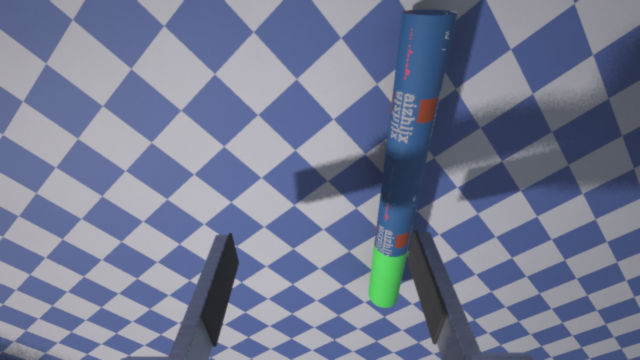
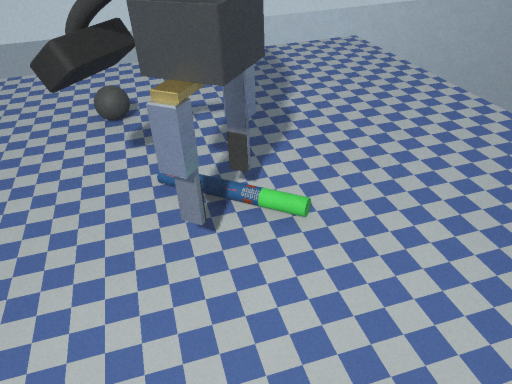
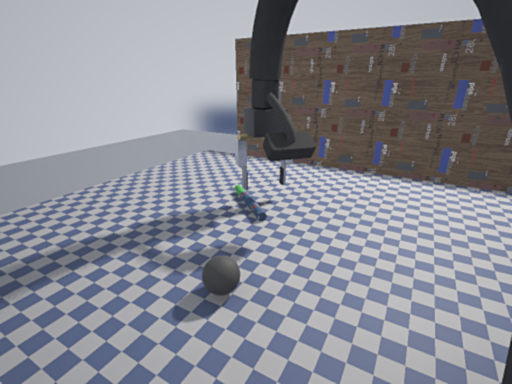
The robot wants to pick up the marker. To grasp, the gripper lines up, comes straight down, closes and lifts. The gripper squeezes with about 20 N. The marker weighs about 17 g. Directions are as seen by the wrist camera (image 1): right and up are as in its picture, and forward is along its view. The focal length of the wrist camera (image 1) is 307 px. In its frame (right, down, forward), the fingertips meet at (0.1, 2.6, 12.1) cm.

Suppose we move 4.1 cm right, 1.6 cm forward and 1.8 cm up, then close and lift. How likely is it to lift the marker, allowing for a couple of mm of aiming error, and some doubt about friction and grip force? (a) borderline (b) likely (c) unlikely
b
